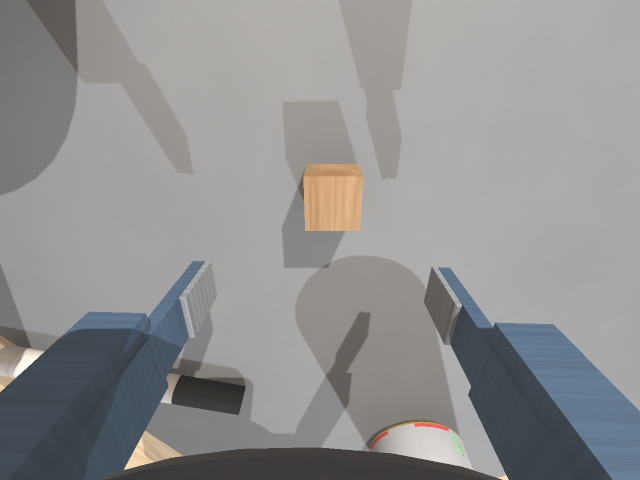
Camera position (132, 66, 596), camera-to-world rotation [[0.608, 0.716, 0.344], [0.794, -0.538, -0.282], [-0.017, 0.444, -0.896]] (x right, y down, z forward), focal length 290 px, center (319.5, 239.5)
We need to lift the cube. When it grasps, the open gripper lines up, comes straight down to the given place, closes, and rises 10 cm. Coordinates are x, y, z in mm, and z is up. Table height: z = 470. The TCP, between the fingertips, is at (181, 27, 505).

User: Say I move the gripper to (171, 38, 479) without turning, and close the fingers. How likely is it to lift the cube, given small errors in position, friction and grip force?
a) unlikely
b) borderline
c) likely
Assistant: c

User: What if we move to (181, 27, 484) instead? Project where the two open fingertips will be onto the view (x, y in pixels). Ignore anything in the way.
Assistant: (230, 251) and (412, 256)

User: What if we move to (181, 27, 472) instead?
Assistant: (238, 239) and (405, 243)
